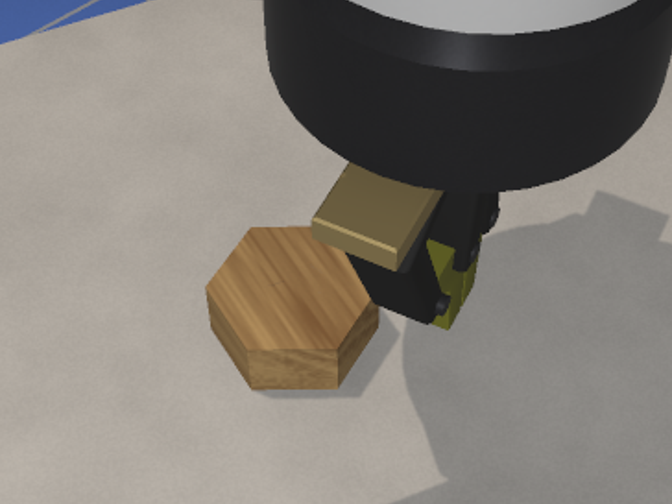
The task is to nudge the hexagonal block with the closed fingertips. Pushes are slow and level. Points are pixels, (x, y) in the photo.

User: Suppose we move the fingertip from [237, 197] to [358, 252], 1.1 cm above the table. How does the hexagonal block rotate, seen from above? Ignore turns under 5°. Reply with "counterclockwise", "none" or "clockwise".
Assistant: clockwise
